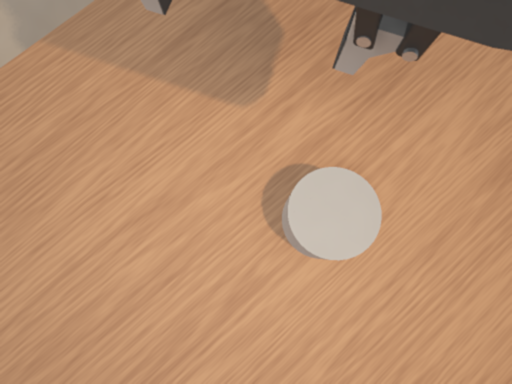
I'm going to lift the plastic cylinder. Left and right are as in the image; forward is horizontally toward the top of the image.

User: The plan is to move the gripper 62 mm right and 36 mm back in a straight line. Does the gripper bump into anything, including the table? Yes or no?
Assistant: No
